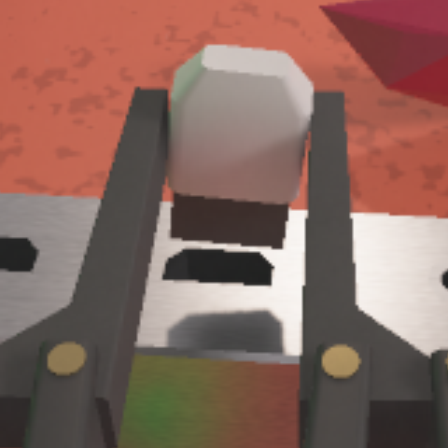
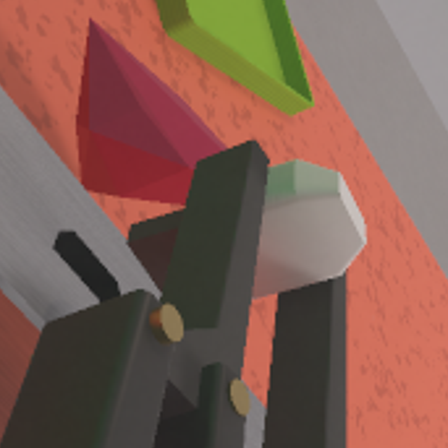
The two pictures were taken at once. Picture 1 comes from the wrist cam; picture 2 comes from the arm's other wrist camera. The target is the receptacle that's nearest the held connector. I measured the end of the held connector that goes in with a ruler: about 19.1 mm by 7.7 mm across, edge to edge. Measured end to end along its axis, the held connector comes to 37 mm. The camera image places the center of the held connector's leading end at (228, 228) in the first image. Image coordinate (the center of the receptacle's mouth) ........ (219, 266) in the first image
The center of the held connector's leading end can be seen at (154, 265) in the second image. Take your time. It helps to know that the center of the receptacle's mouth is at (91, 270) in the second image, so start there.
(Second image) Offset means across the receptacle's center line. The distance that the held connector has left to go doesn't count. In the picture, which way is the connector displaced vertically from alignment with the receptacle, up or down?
Down
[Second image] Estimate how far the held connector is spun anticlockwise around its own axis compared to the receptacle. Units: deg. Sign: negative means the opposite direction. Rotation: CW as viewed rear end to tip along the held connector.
3
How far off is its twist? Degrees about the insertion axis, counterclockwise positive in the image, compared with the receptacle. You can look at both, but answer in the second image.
+3
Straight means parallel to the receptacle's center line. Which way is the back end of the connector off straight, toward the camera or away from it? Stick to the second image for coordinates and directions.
Away from the camera, by 4°.
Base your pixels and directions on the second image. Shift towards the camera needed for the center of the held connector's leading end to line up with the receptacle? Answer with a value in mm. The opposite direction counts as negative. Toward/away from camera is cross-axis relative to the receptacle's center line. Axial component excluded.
-0.7
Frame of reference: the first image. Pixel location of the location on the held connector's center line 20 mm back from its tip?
(237, 141)
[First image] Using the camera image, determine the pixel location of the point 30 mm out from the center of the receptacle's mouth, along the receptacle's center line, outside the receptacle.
(211, 139)
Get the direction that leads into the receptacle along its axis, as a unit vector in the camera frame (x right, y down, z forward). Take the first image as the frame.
[-0.03, 0.80, 0.60]
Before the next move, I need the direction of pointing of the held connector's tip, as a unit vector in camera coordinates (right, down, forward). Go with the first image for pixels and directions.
[-0.15, 0.79, 0.60]
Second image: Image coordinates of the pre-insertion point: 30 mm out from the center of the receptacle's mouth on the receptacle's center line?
(237, 211)
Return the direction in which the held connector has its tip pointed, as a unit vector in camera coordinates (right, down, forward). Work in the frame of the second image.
[-0.94, 0.28, 0.17]
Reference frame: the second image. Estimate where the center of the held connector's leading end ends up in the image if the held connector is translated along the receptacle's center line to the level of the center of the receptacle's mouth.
(96, 289)
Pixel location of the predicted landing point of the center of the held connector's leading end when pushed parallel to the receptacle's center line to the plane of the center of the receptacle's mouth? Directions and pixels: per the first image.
(231, 277)
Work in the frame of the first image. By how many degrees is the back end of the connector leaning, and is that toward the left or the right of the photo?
7°, toward the right.
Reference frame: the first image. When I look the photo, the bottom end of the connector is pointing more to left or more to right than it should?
left
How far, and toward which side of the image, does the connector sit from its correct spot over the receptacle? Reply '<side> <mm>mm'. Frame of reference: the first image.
right 1.9mm
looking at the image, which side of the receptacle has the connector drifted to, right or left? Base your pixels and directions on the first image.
right
